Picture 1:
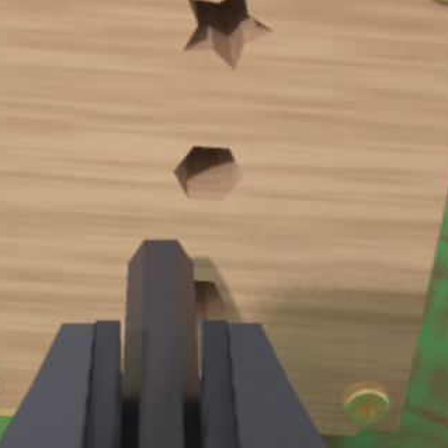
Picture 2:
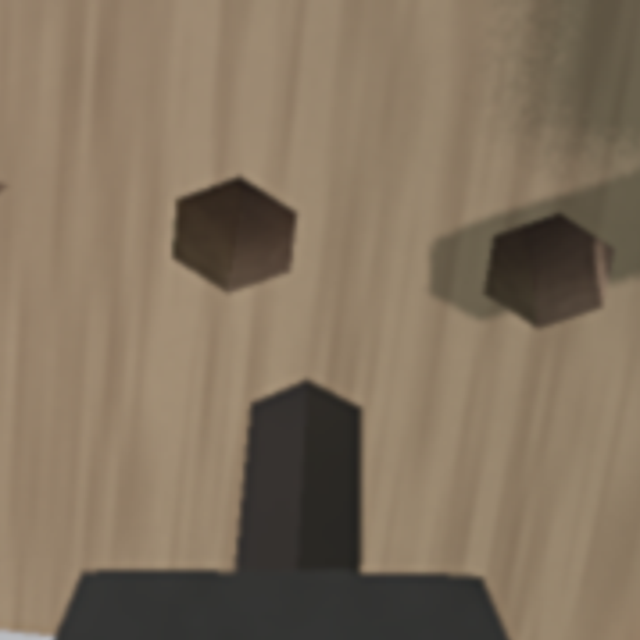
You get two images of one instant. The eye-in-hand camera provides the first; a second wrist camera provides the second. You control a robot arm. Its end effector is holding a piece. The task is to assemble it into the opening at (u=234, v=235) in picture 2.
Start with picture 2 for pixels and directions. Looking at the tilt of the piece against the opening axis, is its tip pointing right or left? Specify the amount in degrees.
left, 0.8°
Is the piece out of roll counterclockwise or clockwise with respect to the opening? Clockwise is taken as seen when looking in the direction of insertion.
counterclockwise
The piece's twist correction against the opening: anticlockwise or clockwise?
The twist correction is clockwise.
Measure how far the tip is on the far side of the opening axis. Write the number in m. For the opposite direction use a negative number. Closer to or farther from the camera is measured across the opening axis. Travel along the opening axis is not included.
0.0054
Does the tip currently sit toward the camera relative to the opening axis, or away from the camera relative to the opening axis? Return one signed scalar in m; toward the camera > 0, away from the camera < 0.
-0.0054
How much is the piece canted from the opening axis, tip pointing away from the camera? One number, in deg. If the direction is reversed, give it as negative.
-0.1
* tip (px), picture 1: (160, 262)
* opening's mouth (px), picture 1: (208, 174)
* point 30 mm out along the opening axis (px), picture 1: (225, 340)
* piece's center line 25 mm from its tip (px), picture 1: (161, 434)
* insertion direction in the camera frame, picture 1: [0.00, -0.36, 0.93]
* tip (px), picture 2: (305, 429)
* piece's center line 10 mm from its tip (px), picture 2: (299, 551)
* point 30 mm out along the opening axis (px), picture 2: (180, 583)
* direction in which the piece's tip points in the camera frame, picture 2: [0.05, -0.41, 0.91]
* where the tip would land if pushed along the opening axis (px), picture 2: (314, 319)
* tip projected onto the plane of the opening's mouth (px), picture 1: (160, 209)
